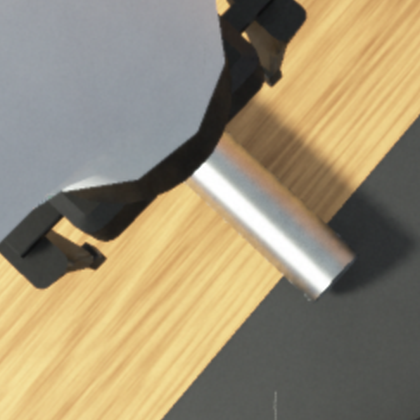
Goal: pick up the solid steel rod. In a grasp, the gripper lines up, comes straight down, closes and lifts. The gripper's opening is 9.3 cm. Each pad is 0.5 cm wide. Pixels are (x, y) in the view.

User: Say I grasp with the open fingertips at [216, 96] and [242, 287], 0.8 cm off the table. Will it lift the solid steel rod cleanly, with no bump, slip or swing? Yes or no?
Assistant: No
